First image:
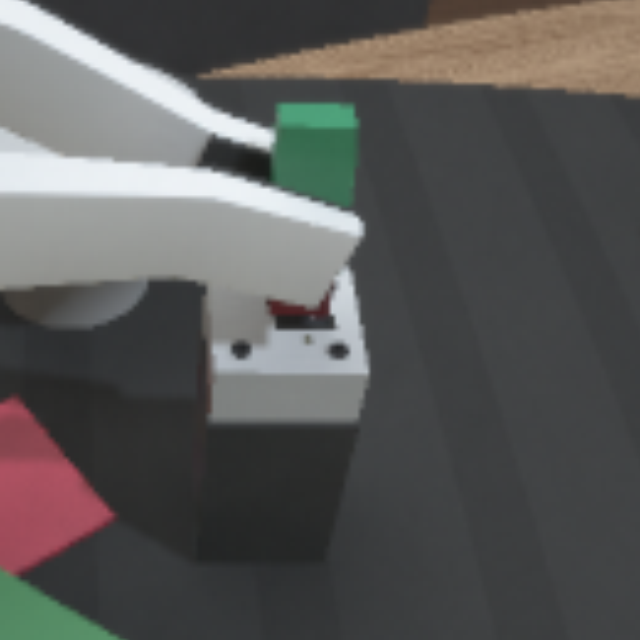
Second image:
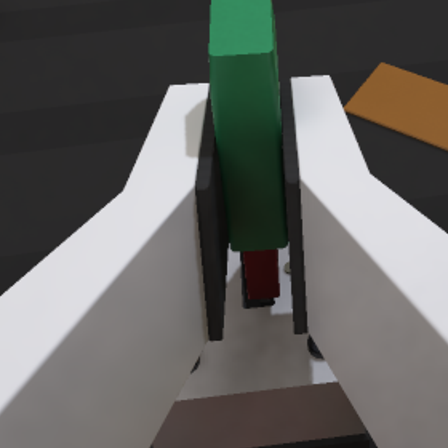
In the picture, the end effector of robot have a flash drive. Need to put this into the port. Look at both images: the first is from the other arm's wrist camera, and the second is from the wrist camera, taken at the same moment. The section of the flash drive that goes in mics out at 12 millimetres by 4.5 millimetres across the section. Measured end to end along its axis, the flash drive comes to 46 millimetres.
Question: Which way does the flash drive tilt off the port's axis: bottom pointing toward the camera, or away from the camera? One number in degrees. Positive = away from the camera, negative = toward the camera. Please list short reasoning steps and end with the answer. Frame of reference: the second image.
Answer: If it were straight, the flash drive would be seen about 38° from end-on
It's seen about 36° from end-on
Its top leans 38 - 36 = 2° toward the camera, so its bottom points away from the camera
So: 2

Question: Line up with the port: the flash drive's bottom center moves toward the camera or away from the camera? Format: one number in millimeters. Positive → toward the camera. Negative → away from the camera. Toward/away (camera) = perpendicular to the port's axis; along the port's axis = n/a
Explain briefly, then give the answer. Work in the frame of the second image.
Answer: The second image: bottom at (263, 263), port at (256, 272)
The first image: bottom at (297, 308), port at (305, 321)
Let g be the gap along the axis, d the offset away from the second image's camera, and s the offset to the right in the second image
s ≈ 1.1 mm
In the second image it looks 1.2 mm out along the axis: 0.61 g + 0.79 d - 0.01 s = 1.2
In the first image it looks -1.8 mm across the axis (right is positive): 0.97 d + 0.23 s = -1.8
Solving: g = 4.7 mm, d = -2.1 mm
So: -2.1

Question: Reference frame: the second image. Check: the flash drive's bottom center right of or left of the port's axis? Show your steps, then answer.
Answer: Bottom at (263, 263), port at (256, 272)
Gap along the axis ≈ 4.7 mm
Pushed straight in, it lands at (264, 283)
Its miss has a component of 7.3 px right
Scale that way ≈ 6.67 px/mm
Offset = 7.3 / 6.67 = 1.1 mm
So: Right

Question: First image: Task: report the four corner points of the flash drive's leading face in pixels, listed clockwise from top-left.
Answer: (266, 300), (327, 301), (329, 317), (267, 316)

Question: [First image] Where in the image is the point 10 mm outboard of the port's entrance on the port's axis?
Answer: (311, 285)

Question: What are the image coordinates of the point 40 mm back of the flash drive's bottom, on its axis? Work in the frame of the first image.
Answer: (314, 143)

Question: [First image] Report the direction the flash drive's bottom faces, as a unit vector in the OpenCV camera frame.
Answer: [-0.03, 0.59, 0.80]

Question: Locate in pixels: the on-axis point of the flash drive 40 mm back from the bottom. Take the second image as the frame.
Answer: (244, 56)

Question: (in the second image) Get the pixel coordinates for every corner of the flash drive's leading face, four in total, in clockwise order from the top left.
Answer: (247, 230), (277, 228), (280, 298), (248, 300)

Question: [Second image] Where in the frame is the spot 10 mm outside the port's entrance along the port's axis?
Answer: (252, 228)

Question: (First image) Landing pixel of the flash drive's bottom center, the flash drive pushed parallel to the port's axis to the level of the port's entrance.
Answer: (295, 325)

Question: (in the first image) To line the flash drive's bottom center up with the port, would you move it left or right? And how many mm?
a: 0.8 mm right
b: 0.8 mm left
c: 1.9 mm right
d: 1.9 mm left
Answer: c
